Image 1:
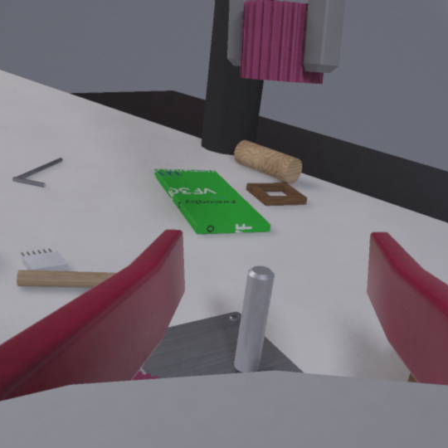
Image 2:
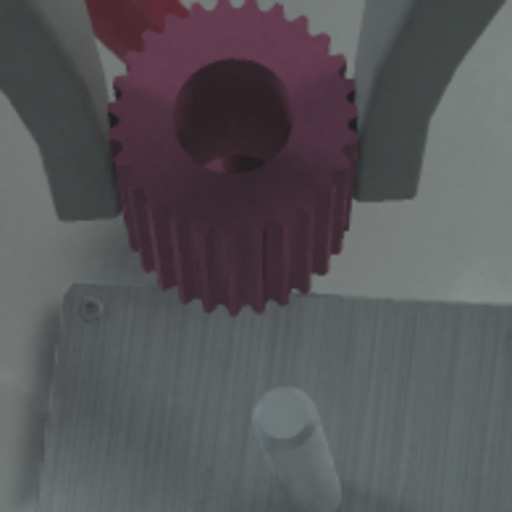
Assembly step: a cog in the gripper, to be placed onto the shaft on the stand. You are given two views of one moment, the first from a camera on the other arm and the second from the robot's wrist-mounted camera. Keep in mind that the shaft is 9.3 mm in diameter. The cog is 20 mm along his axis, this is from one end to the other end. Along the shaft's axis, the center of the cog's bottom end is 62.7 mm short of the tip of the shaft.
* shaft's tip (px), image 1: (261, 270)
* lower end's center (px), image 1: (281, 80)
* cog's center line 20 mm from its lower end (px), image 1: (286, 7)
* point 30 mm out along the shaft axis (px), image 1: (275, 187)
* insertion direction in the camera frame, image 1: [-0.16, 0.91, 0.39]
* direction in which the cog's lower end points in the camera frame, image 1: [-0.08, 0.95, 0.30]
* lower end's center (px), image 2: (237, 206)
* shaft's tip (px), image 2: (283, 415)
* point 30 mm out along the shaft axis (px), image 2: (255, 337)
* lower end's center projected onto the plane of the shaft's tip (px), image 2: (301, 401)
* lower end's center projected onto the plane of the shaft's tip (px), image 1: (252, 268)
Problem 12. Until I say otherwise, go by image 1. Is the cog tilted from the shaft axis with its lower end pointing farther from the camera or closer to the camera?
closer
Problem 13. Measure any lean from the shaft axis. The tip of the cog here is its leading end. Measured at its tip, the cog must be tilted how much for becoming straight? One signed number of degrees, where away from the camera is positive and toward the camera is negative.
+5.5°
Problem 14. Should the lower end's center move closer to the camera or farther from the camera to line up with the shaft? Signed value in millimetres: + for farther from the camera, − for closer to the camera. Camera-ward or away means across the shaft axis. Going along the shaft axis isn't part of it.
-0.4
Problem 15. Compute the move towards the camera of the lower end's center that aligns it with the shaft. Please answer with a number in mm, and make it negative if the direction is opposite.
0.4
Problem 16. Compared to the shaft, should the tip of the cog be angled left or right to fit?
Left.
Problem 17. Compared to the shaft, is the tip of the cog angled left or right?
Right.
